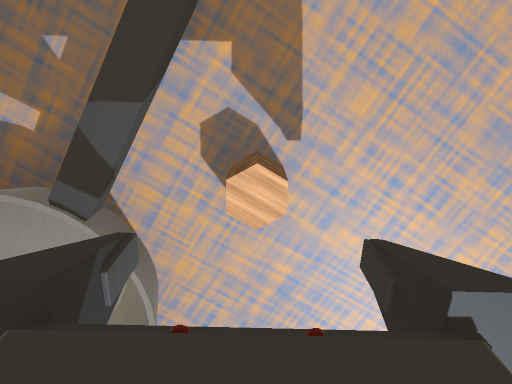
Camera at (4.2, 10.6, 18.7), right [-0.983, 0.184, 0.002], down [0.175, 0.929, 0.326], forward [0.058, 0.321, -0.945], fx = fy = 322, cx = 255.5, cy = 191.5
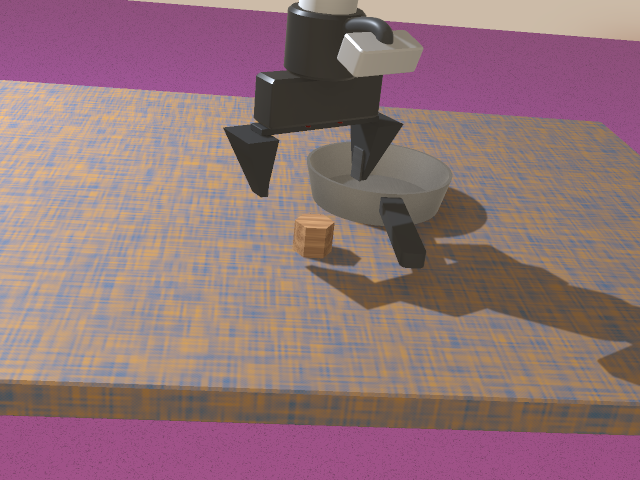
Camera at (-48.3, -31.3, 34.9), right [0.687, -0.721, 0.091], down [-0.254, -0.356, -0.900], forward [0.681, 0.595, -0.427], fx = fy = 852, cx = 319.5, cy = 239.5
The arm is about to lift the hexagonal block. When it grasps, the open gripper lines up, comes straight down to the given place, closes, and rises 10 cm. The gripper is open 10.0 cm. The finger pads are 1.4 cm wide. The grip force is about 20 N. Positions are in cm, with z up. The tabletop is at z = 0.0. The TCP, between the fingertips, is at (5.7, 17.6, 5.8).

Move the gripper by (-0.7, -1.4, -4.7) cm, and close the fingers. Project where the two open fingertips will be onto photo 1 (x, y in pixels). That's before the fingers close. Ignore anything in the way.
(171, 183) and (346, 188)

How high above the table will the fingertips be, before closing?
1.1 cm

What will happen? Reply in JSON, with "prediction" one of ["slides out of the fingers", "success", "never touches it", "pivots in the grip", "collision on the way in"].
{"prediction": "success"}

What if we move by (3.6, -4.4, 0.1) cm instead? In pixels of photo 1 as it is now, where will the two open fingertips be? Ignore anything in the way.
(22, 168) and (267, 176)
